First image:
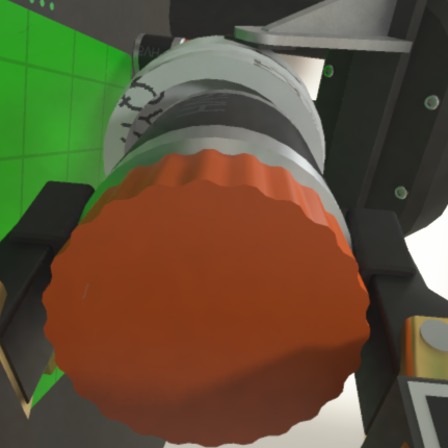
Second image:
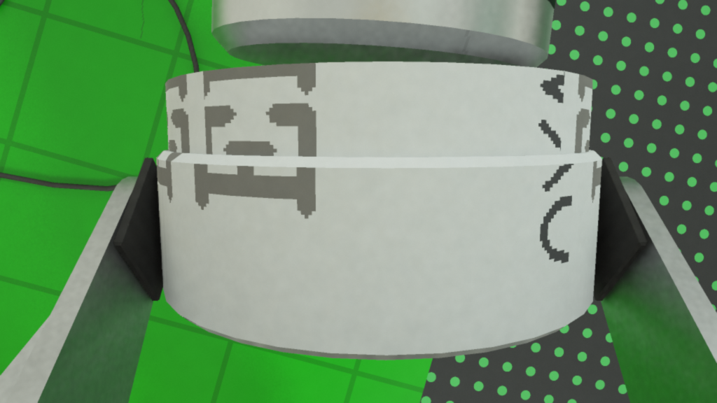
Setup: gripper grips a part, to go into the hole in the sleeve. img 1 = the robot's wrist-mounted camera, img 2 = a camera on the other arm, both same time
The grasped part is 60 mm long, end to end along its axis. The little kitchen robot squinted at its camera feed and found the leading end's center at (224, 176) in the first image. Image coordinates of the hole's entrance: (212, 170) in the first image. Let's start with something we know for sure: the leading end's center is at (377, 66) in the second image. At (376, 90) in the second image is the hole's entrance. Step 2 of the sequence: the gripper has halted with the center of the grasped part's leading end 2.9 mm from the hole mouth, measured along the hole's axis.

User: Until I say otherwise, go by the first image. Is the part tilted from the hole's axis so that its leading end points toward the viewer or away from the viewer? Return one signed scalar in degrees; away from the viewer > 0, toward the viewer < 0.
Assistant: +4

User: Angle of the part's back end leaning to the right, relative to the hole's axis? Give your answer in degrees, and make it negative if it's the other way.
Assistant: +1

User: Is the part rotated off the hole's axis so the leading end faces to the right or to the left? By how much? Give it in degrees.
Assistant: 1 deg left

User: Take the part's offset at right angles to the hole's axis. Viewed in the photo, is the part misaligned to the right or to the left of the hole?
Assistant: Right

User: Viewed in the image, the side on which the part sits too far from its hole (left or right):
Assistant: Right
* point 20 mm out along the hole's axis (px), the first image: (203, 205)
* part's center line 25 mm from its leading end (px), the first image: (219, 218)
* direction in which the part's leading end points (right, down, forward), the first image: [0.00, -0.39, 0.92]
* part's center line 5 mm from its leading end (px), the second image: (380, 28)
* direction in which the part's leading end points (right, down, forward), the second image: [-0.07, 0.98, 0.16]
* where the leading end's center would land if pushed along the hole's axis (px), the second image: (377, 88)
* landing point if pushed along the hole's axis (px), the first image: (225, 172)

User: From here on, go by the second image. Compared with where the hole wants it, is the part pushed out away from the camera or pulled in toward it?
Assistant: Pulled in

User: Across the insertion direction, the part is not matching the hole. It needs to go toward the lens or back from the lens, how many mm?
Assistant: Back from the lens, 3.3 mm.
